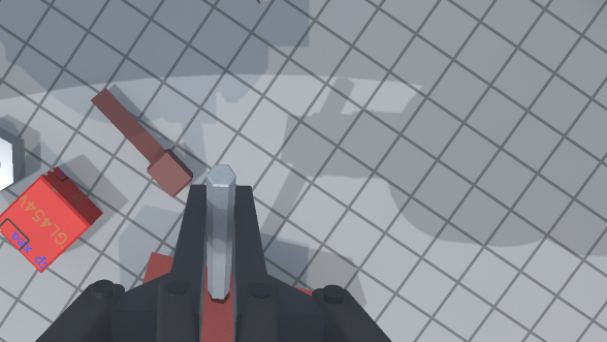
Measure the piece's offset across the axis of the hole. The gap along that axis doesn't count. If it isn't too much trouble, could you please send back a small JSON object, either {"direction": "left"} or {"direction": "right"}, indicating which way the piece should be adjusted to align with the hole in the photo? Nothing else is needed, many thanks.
{"direction": "right"}

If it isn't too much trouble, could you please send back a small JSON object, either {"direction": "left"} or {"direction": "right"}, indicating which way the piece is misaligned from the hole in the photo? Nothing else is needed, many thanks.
{"direction": "left"}

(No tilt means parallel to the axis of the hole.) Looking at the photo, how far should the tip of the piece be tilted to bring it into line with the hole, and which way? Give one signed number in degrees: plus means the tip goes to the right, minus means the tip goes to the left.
-7°

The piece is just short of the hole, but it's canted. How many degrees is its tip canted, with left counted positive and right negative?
-7°

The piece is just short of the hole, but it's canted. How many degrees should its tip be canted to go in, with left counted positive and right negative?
+7°

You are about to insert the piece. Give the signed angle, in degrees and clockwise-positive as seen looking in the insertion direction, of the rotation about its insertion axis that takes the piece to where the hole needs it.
+10°

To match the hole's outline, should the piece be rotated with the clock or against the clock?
with
